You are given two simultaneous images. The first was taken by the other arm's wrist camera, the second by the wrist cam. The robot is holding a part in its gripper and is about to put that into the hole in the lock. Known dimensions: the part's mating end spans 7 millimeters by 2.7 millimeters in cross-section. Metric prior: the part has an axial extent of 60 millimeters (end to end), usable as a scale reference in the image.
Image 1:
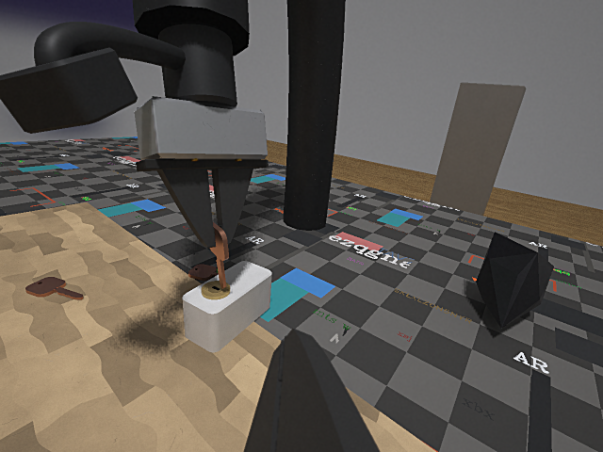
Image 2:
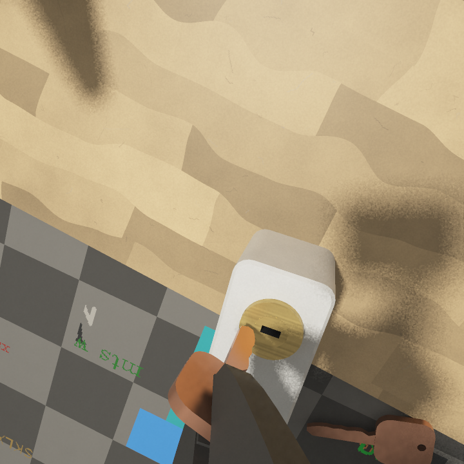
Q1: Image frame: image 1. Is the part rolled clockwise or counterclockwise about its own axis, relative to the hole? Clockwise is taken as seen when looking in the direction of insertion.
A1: Clockwise
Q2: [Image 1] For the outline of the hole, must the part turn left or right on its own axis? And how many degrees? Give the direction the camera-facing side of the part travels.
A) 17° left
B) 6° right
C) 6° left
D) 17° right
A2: D
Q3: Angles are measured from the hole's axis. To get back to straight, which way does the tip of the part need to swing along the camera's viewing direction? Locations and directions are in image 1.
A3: Toward the camera
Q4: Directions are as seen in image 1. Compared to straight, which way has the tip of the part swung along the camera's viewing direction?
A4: Away from the camera
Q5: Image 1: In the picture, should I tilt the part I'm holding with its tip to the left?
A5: Yes
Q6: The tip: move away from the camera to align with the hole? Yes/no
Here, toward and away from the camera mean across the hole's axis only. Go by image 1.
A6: Yes
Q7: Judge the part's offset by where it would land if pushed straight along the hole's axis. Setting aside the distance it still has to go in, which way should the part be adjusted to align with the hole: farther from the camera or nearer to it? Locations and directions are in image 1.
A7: Farther
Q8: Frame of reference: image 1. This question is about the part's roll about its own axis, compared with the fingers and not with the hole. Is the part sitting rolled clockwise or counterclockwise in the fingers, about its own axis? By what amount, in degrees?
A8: 0°
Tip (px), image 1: [223, 287]
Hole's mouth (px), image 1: [215, 288]
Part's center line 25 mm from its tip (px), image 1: [220, 263]
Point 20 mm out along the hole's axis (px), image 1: [215, 268]
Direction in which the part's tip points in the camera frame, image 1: [-0.02, 0.87, 0.49]
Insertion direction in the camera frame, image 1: [-0.09, 0.92, 0.38]
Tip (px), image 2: [248, 330]
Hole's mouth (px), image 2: [270, 331]
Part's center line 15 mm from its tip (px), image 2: [242, 348]
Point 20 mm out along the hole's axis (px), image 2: [262, 363]
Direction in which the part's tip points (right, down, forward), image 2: [0.18, -0.17, 0.97]
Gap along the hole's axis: 3.3 mm
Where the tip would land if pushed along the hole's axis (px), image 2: [250, 326]
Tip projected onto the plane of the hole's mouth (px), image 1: [223, 291]
